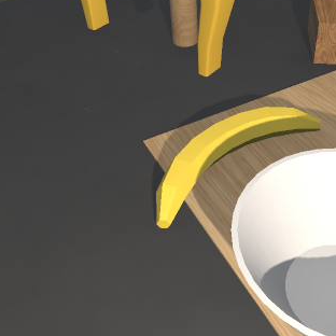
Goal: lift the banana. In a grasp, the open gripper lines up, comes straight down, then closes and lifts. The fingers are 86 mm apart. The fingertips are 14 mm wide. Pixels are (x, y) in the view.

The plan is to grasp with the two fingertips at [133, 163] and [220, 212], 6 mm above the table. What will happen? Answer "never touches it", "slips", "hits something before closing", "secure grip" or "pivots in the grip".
secure grip
